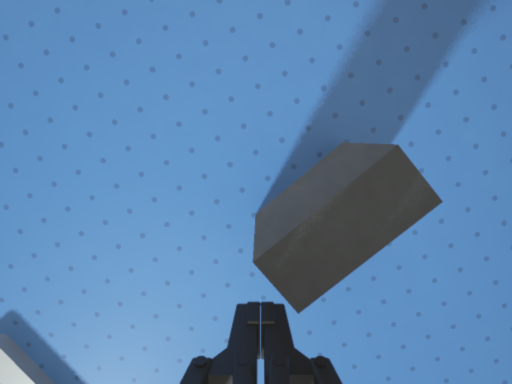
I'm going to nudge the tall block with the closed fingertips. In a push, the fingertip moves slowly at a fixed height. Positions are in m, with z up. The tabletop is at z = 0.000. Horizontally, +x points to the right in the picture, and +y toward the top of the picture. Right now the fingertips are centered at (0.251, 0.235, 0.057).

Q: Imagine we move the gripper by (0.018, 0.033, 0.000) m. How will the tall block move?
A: It slides along with almost no turn.

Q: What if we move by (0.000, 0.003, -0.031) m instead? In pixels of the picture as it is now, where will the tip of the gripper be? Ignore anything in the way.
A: (259, 284)
